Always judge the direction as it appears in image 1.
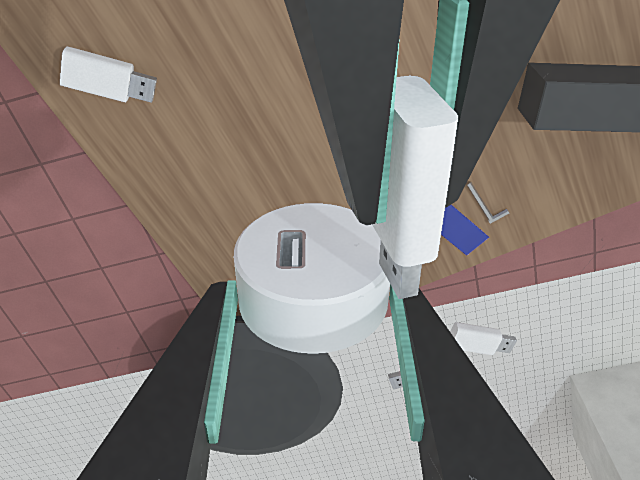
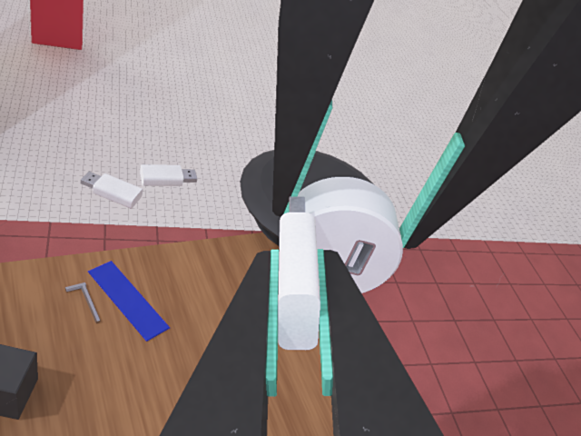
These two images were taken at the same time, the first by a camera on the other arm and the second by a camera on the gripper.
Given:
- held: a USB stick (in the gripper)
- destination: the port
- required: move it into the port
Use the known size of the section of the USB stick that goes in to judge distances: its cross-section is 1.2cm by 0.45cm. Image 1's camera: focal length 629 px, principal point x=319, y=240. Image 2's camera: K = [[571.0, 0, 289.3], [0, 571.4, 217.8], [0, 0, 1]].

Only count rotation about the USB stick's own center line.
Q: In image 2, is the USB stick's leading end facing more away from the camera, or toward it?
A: Away

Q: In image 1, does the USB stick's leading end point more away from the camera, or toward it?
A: Away
